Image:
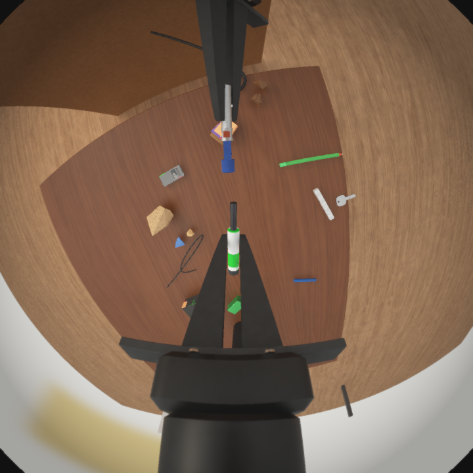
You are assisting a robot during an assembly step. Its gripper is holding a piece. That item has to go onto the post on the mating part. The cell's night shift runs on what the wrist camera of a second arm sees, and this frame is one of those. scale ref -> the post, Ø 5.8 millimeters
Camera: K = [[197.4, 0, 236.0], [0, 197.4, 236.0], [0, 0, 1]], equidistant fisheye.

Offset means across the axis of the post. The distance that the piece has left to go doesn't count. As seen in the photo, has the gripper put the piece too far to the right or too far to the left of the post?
It has put it too far to the left.
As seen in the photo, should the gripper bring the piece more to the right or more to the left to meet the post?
It should bring it more to the right.
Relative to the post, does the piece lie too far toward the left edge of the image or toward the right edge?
It lies too far toward the left edge.
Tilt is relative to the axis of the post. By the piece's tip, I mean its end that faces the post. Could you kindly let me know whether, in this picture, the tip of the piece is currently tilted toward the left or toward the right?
The tip is tilted toward the right.
